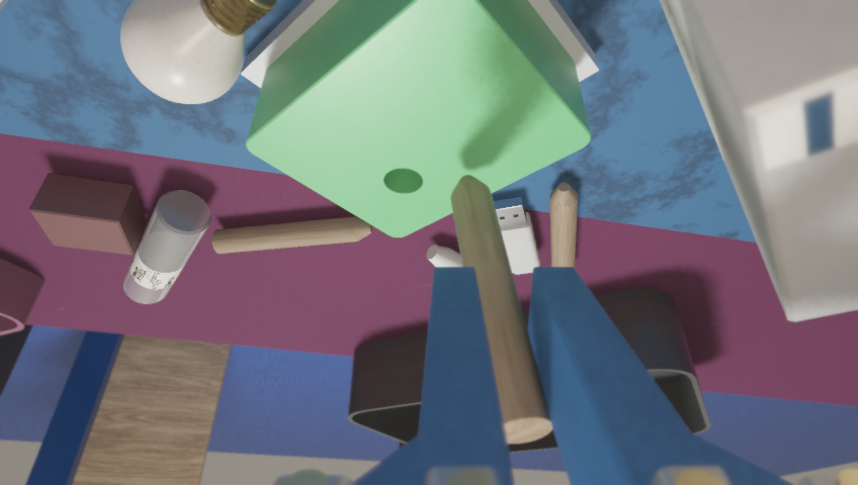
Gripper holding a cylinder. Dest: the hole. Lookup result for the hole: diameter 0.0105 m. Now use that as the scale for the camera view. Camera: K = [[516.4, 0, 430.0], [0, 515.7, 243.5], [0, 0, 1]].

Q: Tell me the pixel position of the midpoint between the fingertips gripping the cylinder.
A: (501, 307)
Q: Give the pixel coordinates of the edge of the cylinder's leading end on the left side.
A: (459, 181)
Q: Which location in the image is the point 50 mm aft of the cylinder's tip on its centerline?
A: (505, 351)
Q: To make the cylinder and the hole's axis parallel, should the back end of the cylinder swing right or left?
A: left
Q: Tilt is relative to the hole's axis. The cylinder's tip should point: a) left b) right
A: b
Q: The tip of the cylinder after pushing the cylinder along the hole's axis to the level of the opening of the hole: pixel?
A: (466, 170)
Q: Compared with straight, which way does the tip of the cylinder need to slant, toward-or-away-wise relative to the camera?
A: Toward the camera
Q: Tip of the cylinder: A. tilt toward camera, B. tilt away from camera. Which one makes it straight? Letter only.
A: A
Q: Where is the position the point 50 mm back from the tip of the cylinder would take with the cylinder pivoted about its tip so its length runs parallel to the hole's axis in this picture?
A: (475, 372)
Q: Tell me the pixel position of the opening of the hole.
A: (403, 181)
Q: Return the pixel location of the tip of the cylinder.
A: (467, 180)
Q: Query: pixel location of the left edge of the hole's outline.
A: (383, 181)
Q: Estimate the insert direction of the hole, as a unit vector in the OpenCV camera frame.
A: [0.01, -0.84, 0.54]
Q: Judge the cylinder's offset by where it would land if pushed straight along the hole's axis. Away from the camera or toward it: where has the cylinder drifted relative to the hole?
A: Toward it
